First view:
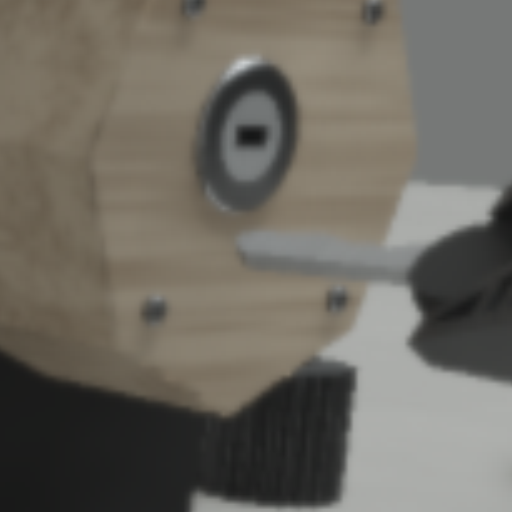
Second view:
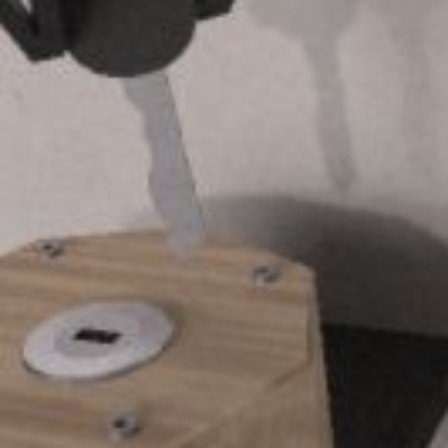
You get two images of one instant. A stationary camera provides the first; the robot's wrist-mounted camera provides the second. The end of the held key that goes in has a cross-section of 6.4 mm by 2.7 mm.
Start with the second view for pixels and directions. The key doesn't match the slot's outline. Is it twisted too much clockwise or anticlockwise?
anticlockwise
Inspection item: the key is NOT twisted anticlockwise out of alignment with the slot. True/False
False
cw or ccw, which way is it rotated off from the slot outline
ccw
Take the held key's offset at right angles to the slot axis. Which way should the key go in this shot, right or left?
It should go left.
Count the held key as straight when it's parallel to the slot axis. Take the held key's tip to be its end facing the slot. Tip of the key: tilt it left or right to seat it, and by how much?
Left by 5°
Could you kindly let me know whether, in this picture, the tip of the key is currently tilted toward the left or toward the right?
The tip is tilted toward the right.
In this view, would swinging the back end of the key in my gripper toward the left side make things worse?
Yes
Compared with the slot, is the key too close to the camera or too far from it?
Too far
